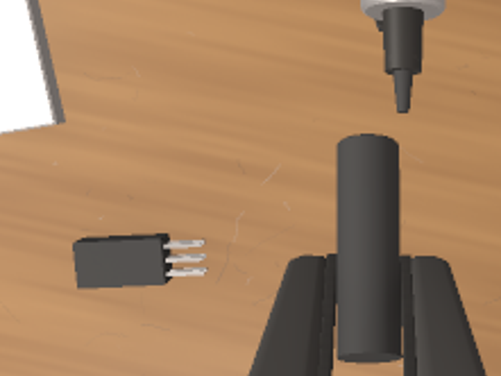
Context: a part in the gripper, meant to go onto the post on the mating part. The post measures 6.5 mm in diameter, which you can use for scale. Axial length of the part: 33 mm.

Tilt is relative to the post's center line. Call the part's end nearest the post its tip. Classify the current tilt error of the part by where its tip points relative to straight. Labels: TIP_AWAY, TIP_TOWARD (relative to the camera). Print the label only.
TIP_AWAY
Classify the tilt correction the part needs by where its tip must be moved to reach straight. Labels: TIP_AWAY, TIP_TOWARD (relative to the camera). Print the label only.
TIP_TOWARD
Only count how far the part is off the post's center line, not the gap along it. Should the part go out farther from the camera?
Yes
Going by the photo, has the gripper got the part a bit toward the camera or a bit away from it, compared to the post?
A bit toward the camera, 4 mm.
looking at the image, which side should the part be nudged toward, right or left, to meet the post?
right
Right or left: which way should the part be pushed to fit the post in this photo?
It should be pushed to the right.
